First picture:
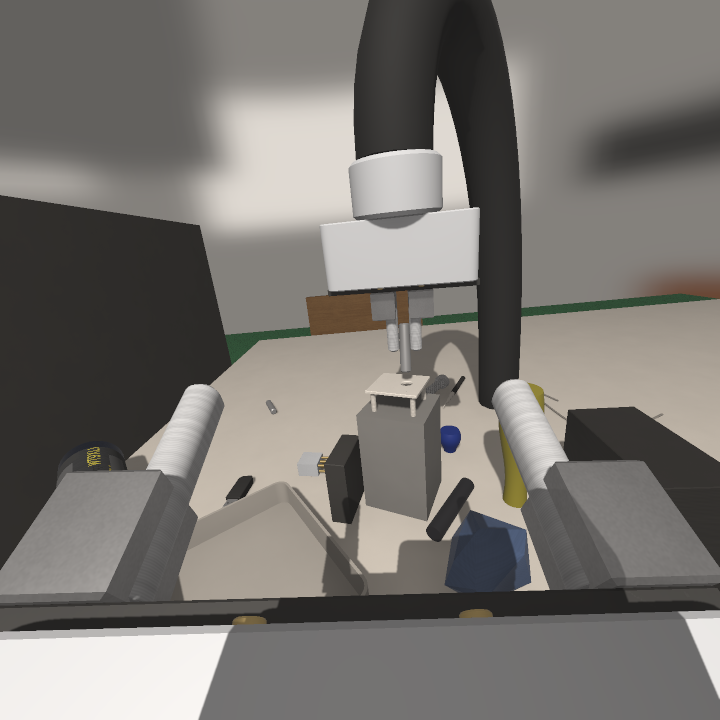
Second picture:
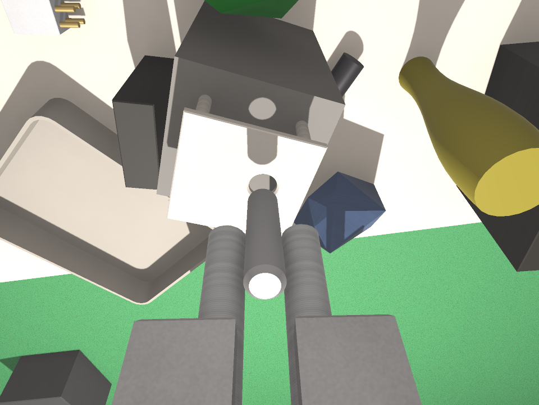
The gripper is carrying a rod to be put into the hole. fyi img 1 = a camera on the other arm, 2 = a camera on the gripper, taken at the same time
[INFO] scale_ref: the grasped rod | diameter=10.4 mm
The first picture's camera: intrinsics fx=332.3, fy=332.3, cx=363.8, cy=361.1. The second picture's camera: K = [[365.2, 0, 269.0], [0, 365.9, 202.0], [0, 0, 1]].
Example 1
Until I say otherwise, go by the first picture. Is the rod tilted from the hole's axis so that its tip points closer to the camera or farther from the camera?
Closer
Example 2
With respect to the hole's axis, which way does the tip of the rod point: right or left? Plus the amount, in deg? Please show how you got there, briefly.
Tip at (405, 372)
30 mm back along its center line: (404, 340)
If it were straight, that would be at (404, 342)
The difference has a component of 0.5 px right
At about 1.07 px/mm, that's 0.5 / 1.07 = 0.5 mm
Its back end leans asin(0.5 / 30) = 1° that way, so its tip points left
Answer: 1° left
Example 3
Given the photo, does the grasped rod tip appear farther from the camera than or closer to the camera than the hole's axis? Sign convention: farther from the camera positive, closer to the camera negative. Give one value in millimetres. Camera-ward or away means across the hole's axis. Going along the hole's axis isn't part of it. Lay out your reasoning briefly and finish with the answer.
The first picture: tip at (405, 372), hole at (406, 383)
The second picture: tip at (262, 200), hole at (262, 186)
Let g be the gap along the axis, d the offset away from the first picture's camera, and s the offset to the right in the first picture
s ≈ -0.1 mm
In the first picture it looks 10.8 mm out along the axis: 0.92 g + 0.39 d = 10.8
In the second picture it looks 4.8 mm out along the axis: 0.6 g - 0.8 d - 0.03 s = 4.8
Solving: g = 10.8 mm, d = 2.1 mm
Answer: 2.1
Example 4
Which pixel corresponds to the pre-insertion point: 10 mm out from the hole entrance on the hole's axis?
(406, 373)
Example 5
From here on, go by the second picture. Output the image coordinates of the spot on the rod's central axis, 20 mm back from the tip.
(263, 229)
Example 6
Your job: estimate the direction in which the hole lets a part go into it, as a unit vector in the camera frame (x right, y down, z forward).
[-0.03, -0.63, 0.77]
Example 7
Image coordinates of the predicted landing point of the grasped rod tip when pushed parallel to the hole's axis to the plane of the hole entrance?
(262, 182)
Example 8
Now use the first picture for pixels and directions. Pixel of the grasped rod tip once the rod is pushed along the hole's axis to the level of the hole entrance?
(406, 382)
